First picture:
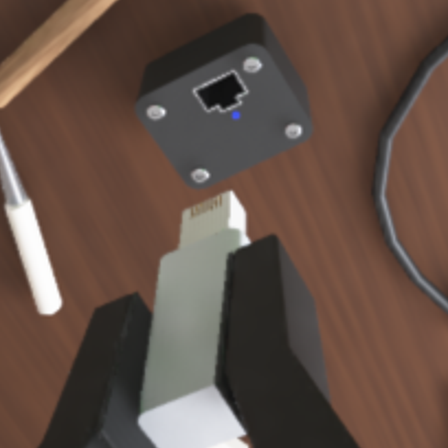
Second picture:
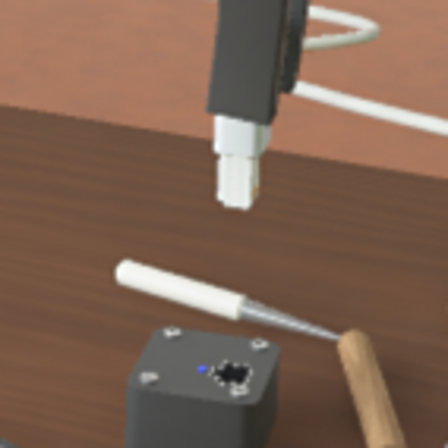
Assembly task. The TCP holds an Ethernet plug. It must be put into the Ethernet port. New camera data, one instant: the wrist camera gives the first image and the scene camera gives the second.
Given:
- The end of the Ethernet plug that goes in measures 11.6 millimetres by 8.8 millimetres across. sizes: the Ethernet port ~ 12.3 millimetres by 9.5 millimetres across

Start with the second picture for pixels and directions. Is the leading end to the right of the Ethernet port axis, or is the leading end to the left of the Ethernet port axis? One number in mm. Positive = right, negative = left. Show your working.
Leading end at (240, 199), Ethernet port at (234, 374)
Gap along the axis ≈ 49.1 mm
Pushed straight in, it lands at (232, 373)
Its miss has a component of 2.3 px left
Scale that way ≈ 3.77 px/mm
Offset = 2.3 / 3.77 = 0.6 mm
Final answer: -0.6
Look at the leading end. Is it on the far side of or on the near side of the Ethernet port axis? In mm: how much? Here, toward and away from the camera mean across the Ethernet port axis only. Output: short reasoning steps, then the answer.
The second picture: leading end at (240, 199), Ethernet port at (234, 374)
The first picture: leading end at (214, 210), Ethernet port at (220, 91)
Let g be the gap along the axis, d the offset away from the second picture's camera, and s the offset to the right in the second picture
s ≈ -0.6 mm
In the second picture it looks 44.7 mm out along the axis: 0.91 g + 0.42 d = 44.7
In the first picture it looks 0.1 mm across the axis (right is positive): -0.74 d - 0.67 s = 0.1
Solving: g = 48.9 mm, d = 0.4 mm
Final answer: 0.4 mm to the far side
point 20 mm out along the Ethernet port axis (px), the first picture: (218, 132)
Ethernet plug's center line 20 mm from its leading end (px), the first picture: (210, 279)
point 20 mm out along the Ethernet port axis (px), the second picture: (237, 304)
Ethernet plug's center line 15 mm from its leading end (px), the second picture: (243, 145)
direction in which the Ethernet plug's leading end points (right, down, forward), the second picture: [-0.03, 0.98, 0.18]
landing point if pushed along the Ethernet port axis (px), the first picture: (220, 93)
